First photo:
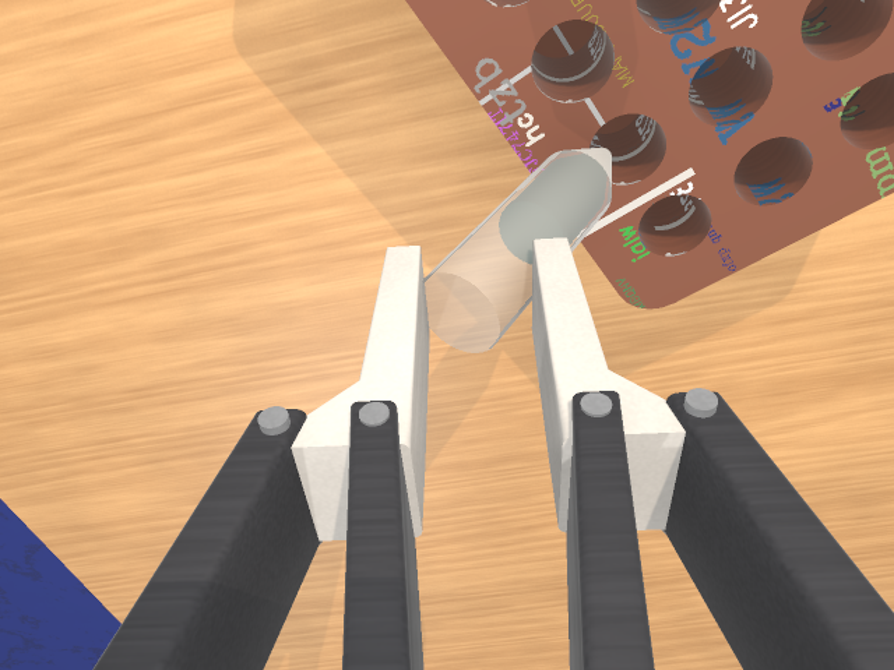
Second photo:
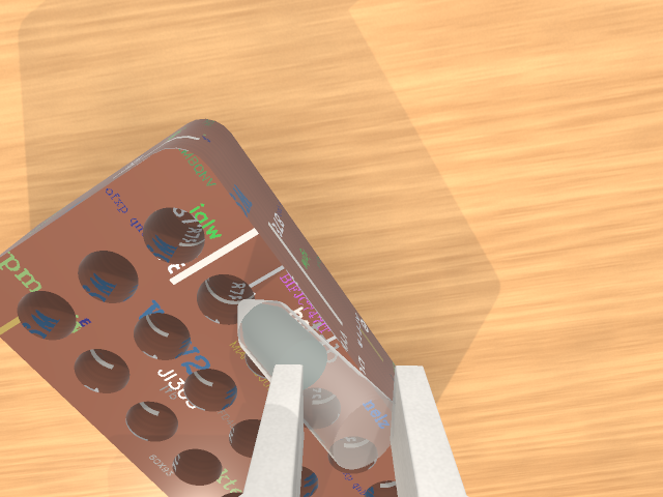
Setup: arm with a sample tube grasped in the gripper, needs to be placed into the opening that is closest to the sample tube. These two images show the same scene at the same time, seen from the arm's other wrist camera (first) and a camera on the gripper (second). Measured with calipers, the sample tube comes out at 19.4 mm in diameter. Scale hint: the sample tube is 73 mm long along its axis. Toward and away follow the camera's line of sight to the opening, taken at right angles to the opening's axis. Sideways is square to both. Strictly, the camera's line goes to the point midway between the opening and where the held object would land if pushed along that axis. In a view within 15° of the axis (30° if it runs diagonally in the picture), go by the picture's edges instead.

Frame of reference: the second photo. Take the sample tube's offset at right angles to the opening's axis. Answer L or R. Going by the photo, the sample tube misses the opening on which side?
R

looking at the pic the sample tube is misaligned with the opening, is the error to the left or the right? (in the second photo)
to the right

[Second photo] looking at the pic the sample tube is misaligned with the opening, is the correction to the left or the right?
to the left

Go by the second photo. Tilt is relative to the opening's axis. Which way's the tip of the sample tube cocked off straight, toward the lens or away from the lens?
Away

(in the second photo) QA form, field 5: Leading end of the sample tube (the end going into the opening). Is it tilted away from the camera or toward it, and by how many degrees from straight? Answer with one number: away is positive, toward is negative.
12°

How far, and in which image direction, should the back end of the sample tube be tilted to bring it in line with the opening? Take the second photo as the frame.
29° to the left

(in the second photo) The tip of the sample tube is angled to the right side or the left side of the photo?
It is angled to the left side.
